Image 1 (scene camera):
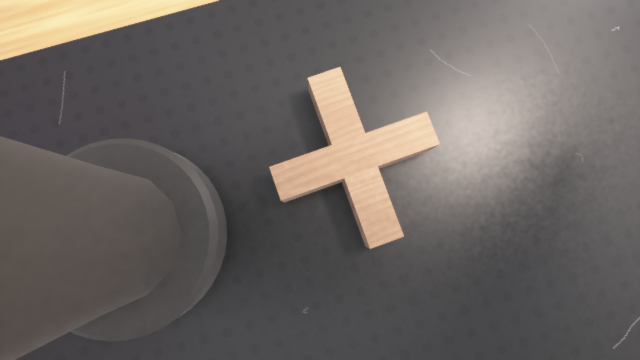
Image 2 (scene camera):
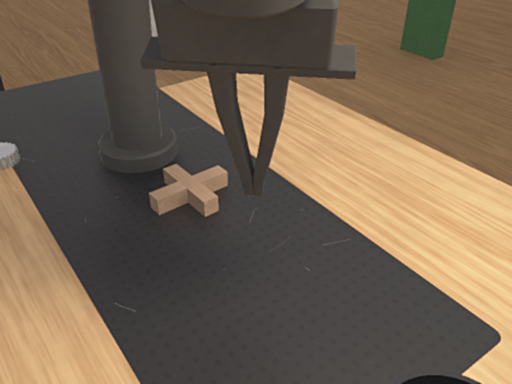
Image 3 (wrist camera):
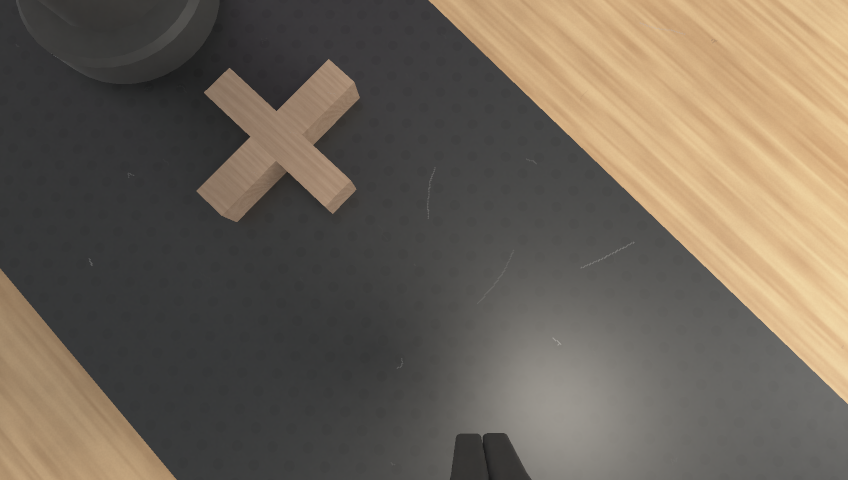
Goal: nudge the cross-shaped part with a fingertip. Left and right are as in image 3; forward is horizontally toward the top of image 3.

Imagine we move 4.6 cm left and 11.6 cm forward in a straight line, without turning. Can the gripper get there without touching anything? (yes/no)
yes
